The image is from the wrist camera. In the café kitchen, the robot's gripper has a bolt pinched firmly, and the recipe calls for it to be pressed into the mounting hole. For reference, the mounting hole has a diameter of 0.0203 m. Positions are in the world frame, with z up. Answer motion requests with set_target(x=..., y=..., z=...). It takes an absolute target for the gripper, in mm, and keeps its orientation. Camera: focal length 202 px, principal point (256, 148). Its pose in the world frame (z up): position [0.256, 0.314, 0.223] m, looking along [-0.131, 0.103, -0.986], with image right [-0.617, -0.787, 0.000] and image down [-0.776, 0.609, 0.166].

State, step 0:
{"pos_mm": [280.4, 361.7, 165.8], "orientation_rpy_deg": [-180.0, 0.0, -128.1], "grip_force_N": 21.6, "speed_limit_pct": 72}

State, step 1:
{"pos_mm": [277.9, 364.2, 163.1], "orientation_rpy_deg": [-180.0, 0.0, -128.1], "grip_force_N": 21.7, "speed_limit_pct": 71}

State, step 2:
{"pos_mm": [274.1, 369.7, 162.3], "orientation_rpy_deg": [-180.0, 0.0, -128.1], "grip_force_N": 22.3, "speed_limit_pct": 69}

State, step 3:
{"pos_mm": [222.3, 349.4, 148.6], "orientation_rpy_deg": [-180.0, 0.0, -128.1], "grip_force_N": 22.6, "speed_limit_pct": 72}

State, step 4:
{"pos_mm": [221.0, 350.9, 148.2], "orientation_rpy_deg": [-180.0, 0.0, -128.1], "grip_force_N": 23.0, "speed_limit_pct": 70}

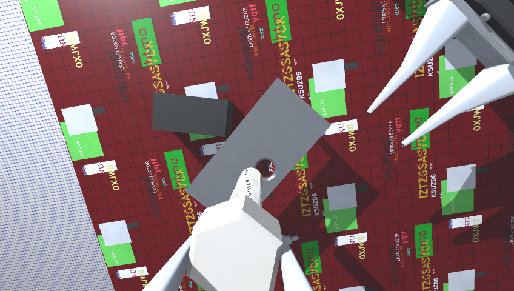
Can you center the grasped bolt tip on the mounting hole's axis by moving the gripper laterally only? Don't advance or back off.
set_target(x=213.1, y=339.2, z=148.2)
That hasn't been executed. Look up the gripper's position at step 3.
[222.3, 349.4, 148.6]
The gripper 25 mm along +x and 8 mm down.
set_target(x=246.0, y=350.9, z=140.2)
